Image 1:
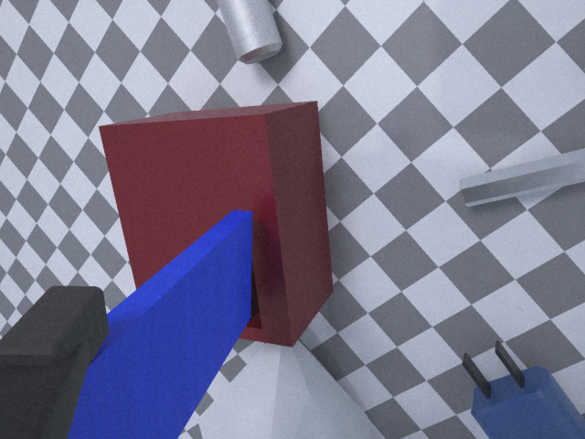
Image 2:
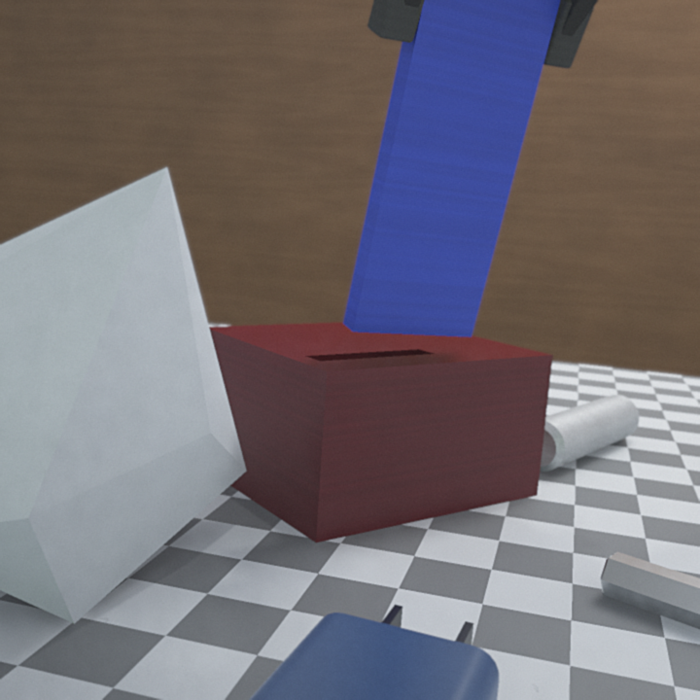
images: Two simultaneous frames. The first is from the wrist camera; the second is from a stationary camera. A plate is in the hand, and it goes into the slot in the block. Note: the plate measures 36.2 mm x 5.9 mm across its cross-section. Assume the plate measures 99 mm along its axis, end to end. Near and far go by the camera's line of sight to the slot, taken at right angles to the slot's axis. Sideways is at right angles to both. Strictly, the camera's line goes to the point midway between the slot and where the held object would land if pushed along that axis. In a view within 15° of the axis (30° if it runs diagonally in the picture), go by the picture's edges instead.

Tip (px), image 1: [242, 265]
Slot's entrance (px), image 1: [245, 279]
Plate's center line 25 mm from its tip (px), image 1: [212, 302]
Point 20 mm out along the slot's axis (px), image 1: [212, 308]
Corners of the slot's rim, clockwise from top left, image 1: [228, 226], [247, 227], [262, 329], [244, 326]
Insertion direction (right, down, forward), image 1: [0.41, -0.32, 0.86]
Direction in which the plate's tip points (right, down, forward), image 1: [0.22, -0.30, 0.93]
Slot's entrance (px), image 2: [372, 354]
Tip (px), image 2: [408, 330]
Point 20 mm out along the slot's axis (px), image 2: [378, 278]
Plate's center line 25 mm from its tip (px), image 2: [430, 238]
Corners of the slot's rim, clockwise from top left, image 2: [304, 355], [418, 349], [435, 353], [320, 361]
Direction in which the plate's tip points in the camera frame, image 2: [-0.20, 0.92, 0.32]
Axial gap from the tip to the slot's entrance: 7 mm
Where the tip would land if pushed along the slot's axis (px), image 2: [406, 356]
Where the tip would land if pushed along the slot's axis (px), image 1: [253, 257]

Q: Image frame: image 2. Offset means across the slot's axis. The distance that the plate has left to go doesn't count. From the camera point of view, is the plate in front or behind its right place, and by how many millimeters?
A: Behind, 2 mm

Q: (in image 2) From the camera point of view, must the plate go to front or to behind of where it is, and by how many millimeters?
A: To front, 2 mm

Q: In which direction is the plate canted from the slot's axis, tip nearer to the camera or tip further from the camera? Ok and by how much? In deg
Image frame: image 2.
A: Further, 8°

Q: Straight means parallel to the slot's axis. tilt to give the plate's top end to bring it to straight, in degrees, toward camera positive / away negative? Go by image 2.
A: -8°

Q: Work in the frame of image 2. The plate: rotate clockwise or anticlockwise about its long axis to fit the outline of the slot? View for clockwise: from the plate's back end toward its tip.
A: Anticlockwise

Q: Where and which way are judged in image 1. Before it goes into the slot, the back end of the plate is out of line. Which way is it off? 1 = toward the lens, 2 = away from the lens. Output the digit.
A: 1

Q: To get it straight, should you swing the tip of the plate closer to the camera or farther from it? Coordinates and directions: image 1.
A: closer
